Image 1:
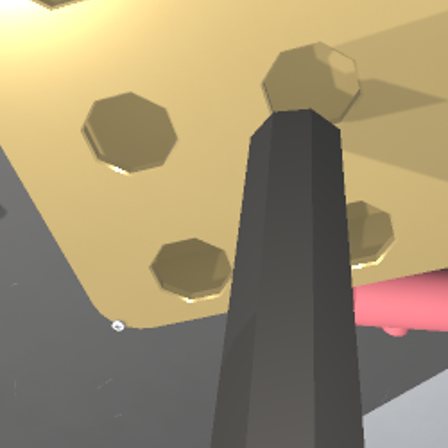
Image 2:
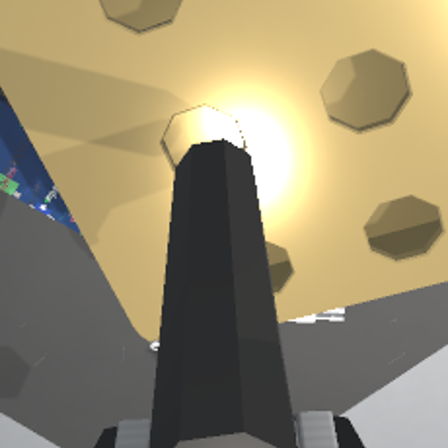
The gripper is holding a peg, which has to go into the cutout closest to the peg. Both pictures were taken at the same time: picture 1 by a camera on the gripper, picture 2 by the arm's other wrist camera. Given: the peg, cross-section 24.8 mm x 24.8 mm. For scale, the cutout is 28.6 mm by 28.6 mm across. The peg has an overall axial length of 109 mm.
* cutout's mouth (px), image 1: x=312, y=89
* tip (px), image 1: x=296, y=148
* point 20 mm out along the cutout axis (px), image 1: x=315, y=121
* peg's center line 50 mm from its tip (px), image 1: x=294, y=272
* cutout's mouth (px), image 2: x=203, y=144
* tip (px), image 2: x=215, y=175
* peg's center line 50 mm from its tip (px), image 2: x=219, y=268
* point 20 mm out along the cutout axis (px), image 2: x=200, y=170
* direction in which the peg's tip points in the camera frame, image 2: [0.00, -0.44, 0.90]
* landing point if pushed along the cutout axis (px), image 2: x=217, y=135
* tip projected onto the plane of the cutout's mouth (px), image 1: x=293, y=99
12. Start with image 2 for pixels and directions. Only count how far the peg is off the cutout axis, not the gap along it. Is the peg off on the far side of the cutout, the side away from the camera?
No
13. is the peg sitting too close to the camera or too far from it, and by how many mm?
too close to the camera, 4 mm
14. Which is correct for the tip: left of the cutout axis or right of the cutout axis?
right
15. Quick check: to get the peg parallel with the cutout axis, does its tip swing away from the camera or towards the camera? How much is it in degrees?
towards, 1°
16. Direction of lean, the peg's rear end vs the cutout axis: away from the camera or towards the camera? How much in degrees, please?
towards, 1°
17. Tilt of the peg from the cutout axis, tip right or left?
left
